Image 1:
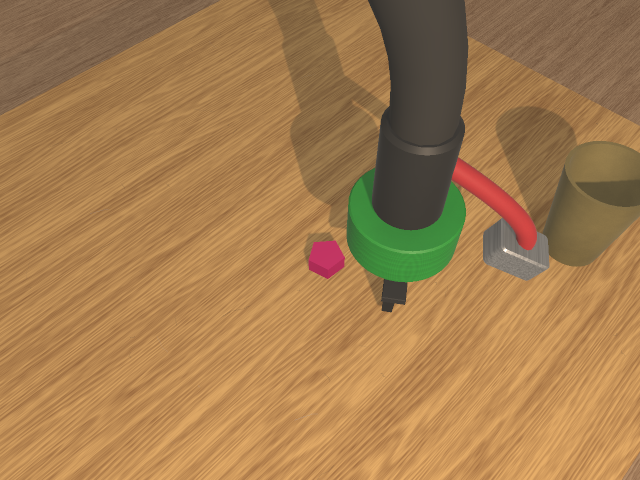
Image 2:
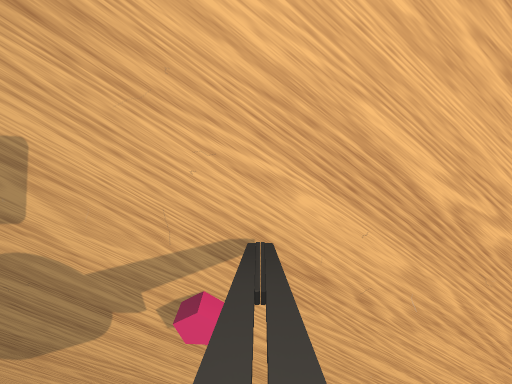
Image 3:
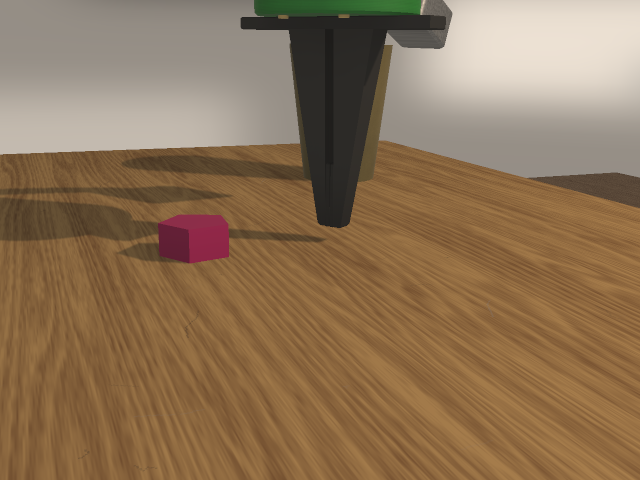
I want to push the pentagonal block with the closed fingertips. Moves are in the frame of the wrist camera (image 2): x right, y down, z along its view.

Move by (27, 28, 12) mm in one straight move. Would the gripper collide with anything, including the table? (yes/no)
no

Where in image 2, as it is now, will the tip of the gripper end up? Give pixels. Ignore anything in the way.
(303, 288)
